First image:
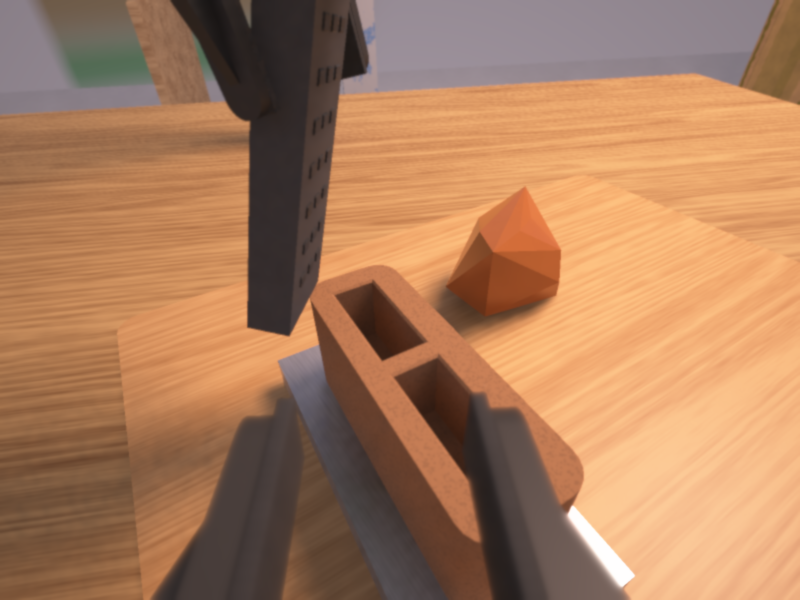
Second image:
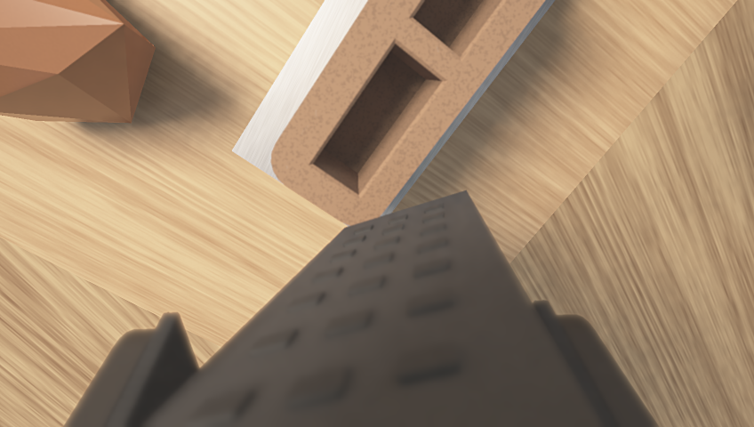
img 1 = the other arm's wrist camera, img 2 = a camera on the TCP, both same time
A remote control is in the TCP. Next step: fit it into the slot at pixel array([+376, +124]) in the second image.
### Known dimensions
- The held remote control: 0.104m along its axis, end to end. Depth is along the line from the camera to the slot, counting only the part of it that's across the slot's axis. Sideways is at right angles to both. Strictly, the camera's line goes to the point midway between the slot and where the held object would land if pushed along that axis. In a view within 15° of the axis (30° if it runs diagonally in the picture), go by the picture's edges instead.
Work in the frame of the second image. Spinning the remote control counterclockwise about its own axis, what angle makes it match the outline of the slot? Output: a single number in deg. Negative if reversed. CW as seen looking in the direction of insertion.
+34.9
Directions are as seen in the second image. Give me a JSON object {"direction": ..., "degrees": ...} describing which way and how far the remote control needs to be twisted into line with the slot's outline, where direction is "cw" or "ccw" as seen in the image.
{"direction": "ccw", "degrees": 34.9}
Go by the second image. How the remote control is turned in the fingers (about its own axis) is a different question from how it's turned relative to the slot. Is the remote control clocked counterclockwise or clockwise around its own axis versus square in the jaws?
counterclockwise
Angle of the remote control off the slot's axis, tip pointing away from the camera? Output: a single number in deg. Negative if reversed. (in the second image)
+12.1
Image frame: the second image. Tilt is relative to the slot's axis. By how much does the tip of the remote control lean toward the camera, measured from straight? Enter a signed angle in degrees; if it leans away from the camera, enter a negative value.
-12.1°
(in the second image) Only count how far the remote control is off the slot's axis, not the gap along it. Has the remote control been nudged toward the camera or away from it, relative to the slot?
Away from it
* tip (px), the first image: [286, 302]
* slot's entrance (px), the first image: [376, 315]
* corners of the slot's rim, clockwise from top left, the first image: [333, 293], [371, 280], [424, 341], [381, 359]
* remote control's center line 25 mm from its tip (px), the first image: [290, 240]
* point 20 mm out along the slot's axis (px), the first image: [372, 270]
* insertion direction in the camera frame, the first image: [0.02, 0.78, 0.62]
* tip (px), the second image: [411, 231]
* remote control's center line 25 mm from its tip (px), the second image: [404, 254]
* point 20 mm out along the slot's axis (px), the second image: [380, 134]
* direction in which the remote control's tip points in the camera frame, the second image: [0.14, -0.18, 0.97]
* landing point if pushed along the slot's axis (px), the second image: [409, 226]
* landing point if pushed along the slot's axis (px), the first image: [288, 310]
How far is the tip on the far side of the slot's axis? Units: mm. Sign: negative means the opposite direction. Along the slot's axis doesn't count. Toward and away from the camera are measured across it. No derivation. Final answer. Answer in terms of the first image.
+10.9
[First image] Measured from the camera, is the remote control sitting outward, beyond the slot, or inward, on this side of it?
Outward
